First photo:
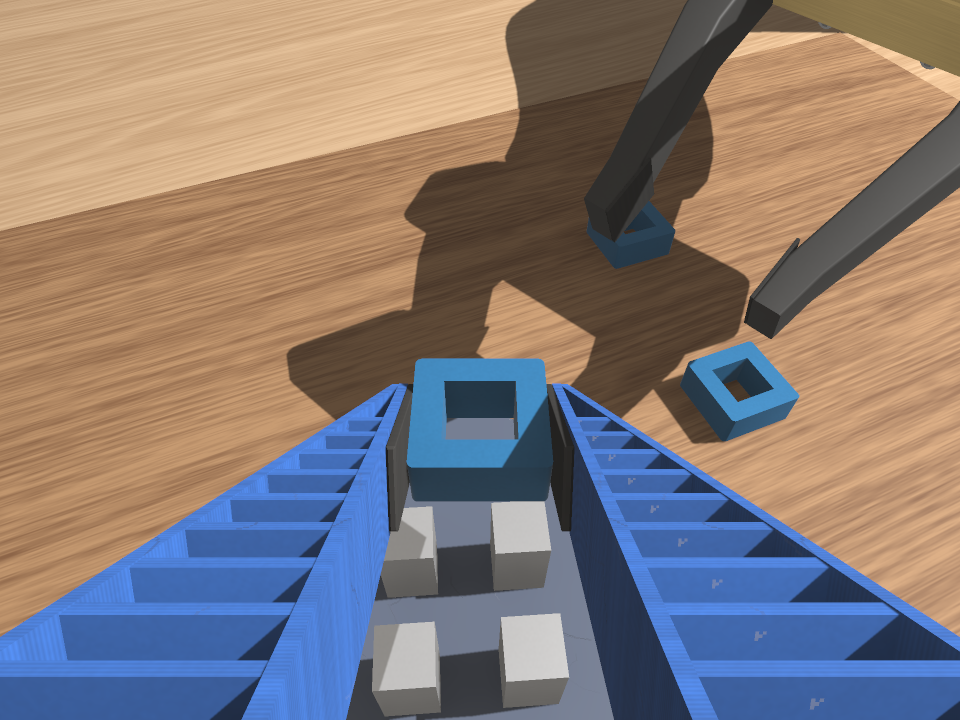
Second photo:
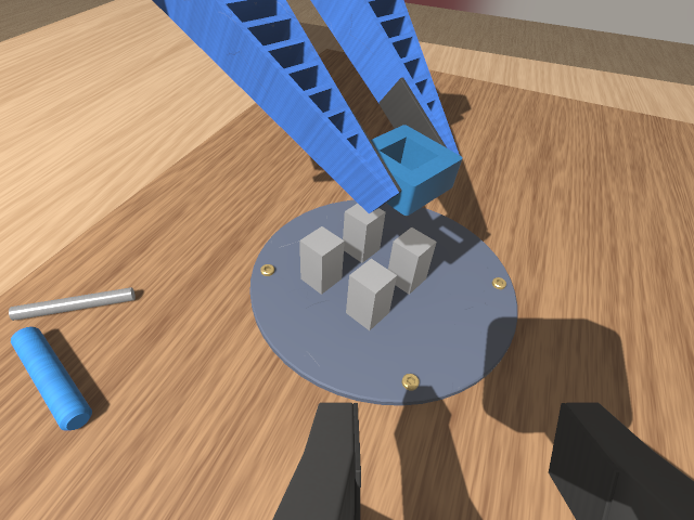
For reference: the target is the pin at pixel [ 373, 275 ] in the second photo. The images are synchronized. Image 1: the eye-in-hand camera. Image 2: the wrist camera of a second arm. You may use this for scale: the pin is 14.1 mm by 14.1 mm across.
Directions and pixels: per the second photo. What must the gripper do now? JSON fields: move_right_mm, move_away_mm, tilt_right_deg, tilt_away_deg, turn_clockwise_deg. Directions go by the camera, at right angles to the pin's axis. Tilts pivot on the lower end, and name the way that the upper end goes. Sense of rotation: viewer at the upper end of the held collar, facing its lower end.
{"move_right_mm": -5.2, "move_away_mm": -9.2, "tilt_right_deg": -2, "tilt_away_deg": 2, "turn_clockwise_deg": -4}
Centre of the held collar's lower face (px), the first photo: (480, 445)
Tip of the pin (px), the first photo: (520, 526)
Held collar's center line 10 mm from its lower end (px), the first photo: (479, 416)
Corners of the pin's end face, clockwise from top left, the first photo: (491, 502), (544, 499), (551, 550), (495, 553)
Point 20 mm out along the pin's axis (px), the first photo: (524, 488)
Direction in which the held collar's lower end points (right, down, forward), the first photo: [0.00, 0.67, 0.74]
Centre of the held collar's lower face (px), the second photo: (402, 182)
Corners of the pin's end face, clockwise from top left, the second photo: (349, 275), (371, 258), (397, 275), (375, 293)
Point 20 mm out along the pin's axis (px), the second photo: (378, 239)
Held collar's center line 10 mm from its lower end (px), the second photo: (407, 159)
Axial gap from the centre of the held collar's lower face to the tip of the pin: 41 mm
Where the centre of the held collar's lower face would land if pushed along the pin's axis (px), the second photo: (387, 262)
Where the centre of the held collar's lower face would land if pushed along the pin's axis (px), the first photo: (480, 530)
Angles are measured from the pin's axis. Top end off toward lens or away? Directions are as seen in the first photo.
away
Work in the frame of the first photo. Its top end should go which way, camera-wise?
Toward the camera.
